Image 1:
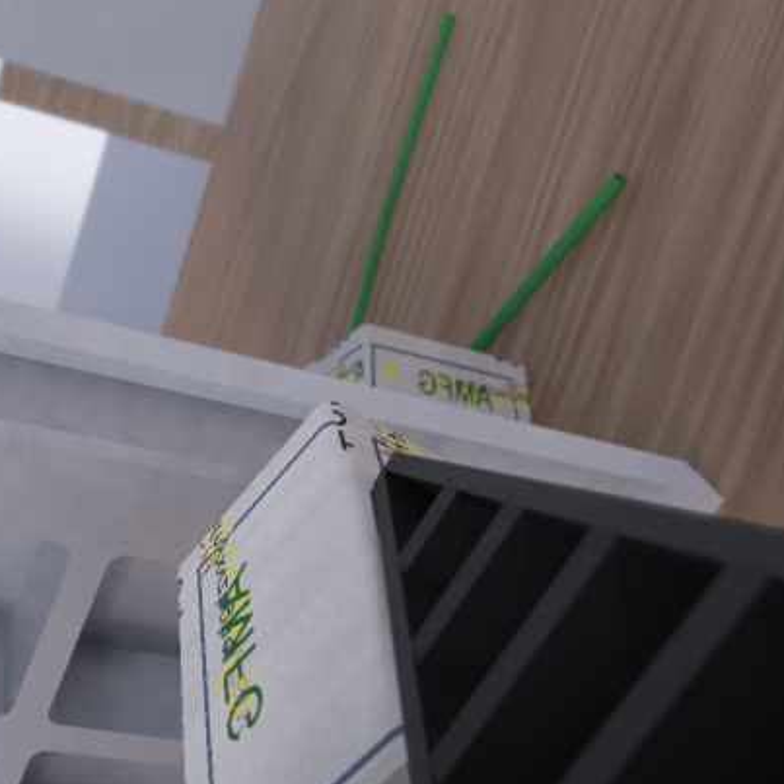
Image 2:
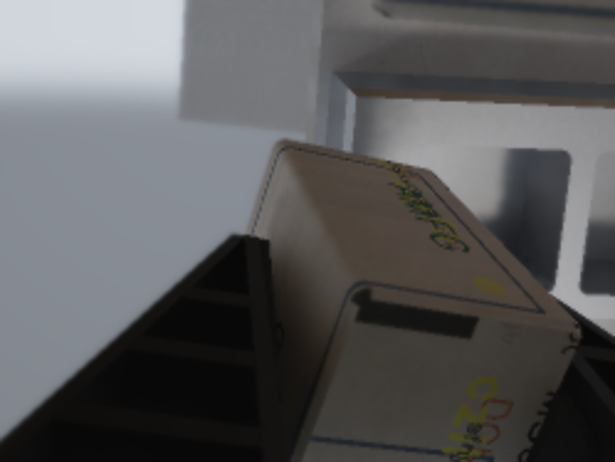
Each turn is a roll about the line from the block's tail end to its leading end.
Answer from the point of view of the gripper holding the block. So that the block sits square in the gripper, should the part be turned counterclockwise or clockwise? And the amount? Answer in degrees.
counterclockwise, 6°

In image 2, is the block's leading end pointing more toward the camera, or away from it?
away

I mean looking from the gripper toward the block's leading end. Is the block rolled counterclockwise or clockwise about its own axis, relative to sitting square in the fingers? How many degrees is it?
clockwise, 6°
